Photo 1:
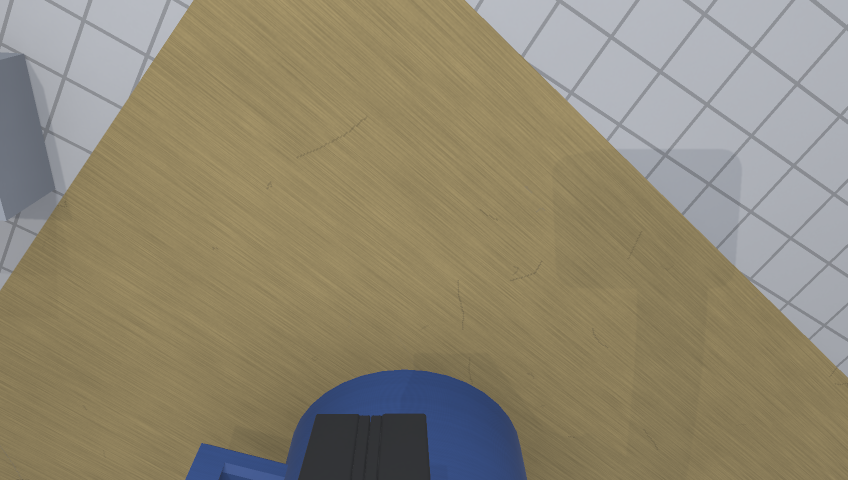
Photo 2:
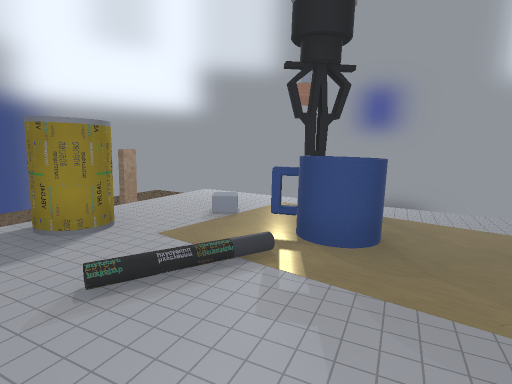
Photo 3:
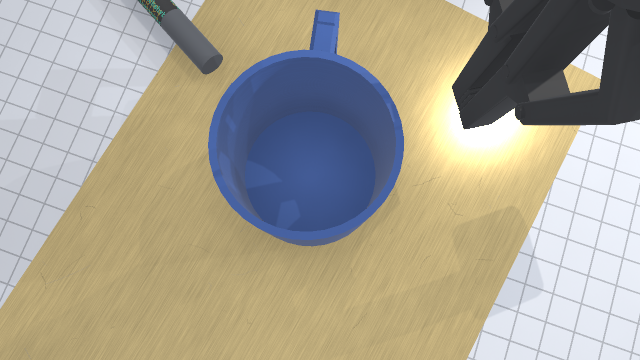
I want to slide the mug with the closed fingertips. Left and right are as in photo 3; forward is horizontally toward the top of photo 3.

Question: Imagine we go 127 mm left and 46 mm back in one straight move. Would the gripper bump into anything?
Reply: Yes.
